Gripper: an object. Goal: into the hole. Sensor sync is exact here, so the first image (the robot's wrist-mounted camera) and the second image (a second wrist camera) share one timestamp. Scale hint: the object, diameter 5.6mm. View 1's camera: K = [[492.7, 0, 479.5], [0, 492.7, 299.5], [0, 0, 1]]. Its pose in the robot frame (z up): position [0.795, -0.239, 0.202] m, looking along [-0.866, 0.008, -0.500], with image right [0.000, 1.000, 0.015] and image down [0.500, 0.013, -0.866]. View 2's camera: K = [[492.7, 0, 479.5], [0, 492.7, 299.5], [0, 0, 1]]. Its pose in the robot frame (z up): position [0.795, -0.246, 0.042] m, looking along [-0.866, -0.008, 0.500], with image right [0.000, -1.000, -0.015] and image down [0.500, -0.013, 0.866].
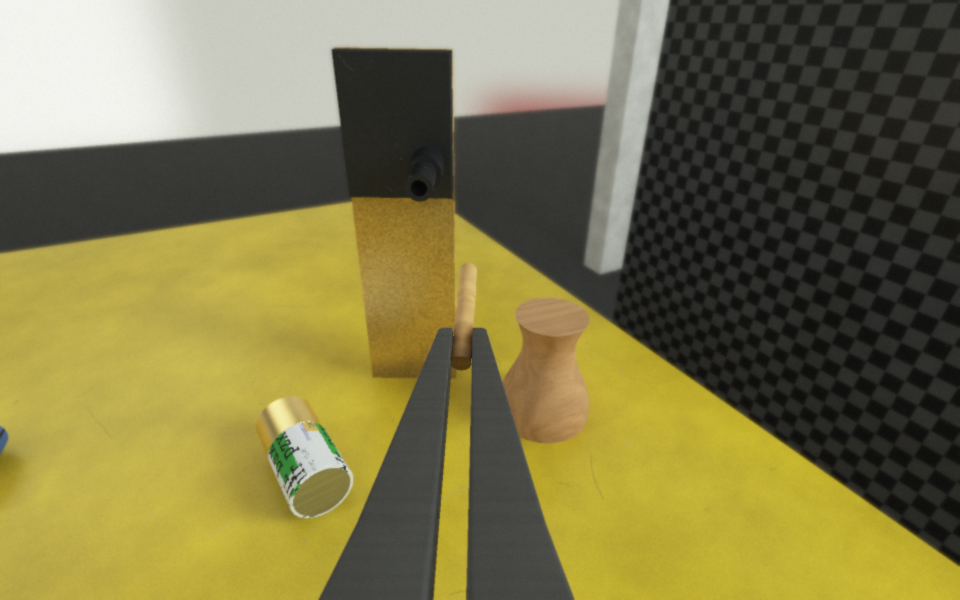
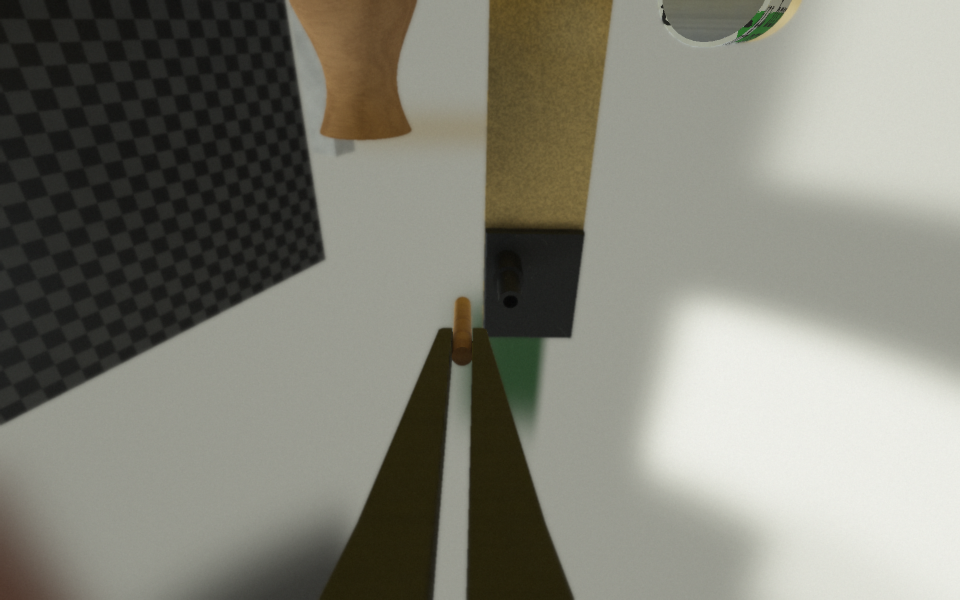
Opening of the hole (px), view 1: [418, 188]
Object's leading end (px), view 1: [468, 269]
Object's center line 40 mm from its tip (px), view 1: [461, 359]
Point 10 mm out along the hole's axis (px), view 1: [415, 197]
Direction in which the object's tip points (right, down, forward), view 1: [0.03, -0.65, 0.76]
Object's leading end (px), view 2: [462, 304]
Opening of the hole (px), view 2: [510, 301]
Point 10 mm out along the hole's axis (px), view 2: [511, 314]
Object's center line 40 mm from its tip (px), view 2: [462, 354]
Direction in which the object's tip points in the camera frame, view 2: [-0.03, -0.33, 0.94]
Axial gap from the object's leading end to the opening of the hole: 32 mm
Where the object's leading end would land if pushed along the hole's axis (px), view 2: [465, 263]
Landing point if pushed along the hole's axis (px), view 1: [470, 232]

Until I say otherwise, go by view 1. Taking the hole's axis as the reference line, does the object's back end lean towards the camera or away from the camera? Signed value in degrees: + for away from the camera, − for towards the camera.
11

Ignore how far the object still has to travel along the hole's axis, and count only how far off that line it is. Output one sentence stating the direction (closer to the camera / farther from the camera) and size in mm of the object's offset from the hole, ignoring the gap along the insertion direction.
The object is 14 mm farther from the camera.
